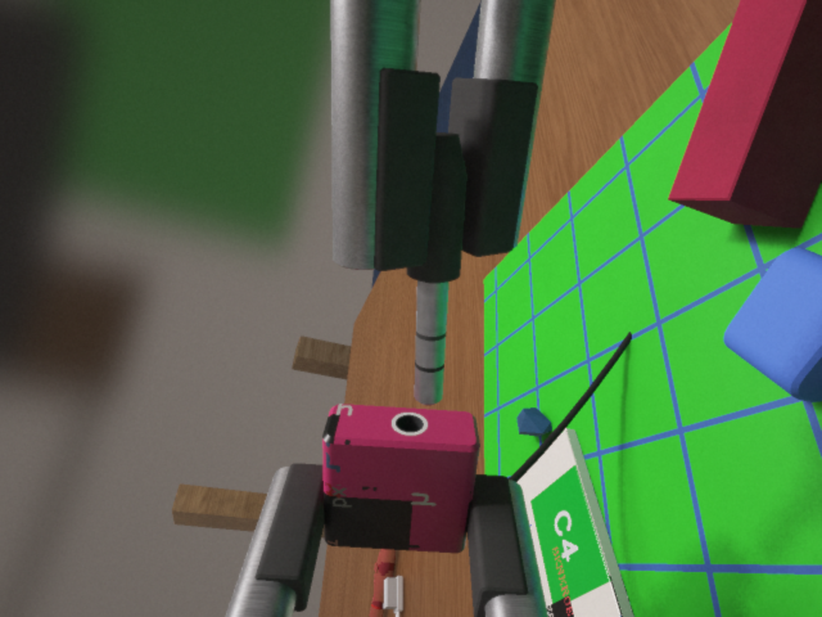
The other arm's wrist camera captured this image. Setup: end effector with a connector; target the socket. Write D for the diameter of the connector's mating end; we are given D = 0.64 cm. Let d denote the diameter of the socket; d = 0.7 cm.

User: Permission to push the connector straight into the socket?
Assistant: Not yet. Tilt the connector's tail end 2° right, pivoting on its tip. Shift the connector 0.4 cm left and 0.6 cm away from the camera. Then guide it straight in.
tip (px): [428, 399]
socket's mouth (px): [409, 423]
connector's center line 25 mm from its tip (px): [432, 296]
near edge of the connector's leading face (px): [428, 405]
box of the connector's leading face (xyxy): [418, 393, 438, 405]
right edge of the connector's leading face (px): [438, 400]
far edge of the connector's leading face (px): [428, 393]
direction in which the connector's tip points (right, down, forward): [-0.02, 0.91, 0.41]
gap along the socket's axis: 1.1 cm
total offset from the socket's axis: 0.7 cm
